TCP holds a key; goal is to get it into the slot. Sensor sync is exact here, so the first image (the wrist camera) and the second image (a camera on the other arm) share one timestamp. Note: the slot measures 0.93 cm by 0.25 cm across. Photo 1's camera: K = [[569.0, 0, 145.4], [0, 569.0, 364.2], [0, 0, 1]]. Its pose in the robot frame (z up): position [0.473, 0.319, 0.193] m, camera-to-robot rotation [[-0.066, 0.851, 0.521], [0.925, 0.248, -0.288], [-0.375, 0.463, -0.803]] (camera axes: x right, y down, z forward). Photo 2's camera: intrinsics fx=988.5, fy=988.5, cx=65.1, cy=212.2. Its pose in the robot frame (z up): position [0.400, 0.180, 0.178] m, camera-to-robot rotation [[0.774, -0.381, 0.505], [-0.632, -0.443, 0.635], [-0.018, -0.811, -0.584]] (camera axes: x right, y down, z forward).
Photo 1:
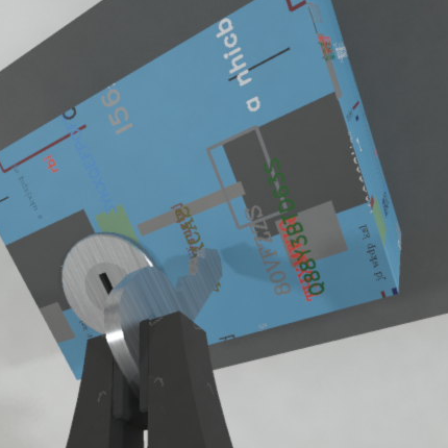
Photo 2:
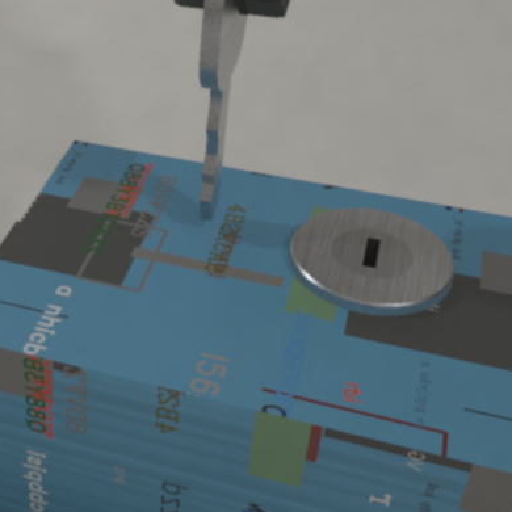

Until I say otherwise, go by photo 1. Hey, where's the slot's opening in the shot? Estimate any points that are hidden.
(109, 288)
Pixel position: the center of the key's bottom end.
(214, 255)
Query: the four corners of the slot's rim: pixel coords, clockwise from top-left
(98, 274), (105, 271), (120, 302), (112, 304)
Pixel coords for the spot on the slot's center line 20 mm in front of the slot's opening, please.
(74, 317)
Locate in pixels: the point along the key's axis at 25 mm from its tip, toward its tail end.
(184, 298)
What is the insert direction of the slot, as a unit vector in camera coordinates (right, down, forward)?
[0.37, -0.46, 0.80]
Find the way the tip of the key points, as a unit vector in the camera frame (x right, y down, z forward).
[0.35, -0.51, 0.78]
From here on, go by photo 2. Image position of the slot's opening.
(371, 252)
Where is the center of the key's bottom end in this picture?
(207, 216)
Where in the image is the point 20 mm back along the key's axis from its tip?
(215, 127)
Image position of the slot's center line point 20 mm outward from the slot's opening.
(389, 164)
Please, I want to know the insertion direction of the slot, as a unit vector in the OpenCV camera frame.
[0.02, 0.81, 0.58]
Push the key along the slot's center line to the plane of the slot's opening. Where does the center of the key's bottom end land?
(207, 217)
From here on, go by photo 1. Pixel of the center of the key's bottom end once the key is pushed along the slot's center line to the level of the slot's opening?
(214, 255)
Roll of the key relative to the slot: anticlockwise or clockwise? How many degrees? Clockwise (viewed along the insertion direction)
0 degrees
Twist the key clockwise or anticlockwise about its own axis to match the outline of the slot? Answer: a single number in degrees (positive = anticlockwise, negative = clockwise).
0
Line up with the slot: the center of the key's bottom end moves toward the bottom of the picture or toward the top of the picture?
Down
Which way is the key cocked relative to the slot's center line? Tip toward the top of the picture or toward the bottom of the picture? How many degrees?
3 degrees up
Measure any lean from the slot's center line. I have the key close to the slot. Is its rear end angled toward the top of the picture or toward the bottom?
Bottom
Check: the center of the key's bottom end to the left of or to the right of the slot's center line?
Right
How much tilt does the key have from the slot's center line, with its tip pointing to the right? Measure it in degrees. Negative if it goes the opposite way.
-1
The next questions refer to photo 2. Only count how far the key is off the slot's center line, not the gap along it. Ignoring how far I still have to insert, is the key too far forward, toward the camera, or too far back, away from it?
It's too far back.
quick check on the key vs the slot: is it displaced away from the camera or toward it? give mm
away from the camera, 4 mm
